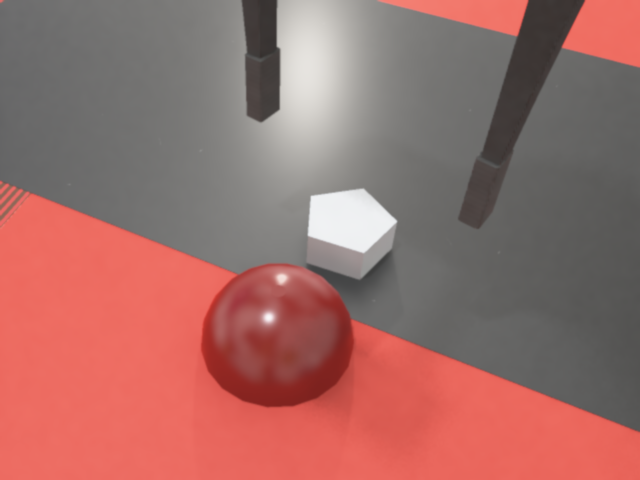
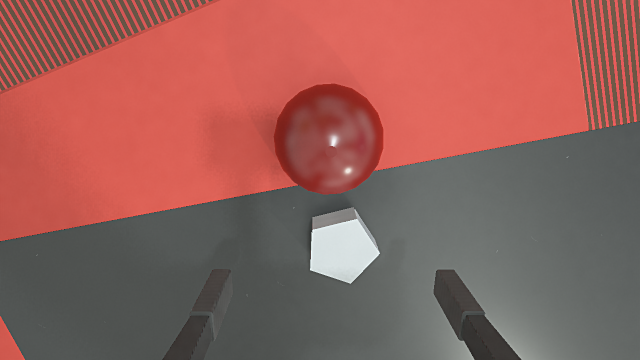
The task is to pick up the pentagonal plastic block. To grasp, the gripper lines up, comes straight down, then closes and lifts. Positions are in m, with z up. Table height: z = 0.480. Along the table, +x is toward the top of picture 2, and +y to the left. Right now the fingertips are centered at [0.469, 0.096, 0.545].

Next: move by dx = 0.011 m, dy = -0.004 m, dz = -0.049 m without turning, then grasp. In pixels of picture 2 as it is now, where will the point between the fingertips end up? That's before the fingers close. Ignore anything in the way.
[336, 219]

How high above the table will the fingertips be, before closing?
0.016 m

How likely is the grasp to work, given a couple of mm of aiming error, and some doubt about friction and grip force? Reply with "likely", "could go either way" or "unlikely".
could go either way

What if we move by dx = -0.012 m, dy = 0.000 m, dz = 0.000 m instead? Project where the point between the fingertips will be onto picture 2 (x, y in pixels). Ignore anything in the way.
[333, 302]

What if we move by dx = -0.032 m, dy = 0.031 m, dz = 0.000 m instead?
[272, 336]

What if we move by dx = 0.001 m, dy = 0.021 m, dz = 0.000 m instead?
[289, 280]

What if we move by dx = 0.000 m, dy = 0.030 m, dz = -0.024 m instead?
[276, 256]

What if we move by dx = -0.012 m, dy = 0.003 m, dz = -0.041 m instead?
[324, 259]

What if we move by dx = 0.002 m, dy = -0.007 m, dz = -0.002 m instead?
[348, 276]

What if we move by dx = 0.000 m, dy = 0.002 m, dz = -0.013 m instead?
[328, 267]

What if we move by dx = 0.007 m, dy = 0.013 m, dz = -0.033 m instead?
[308, 237]
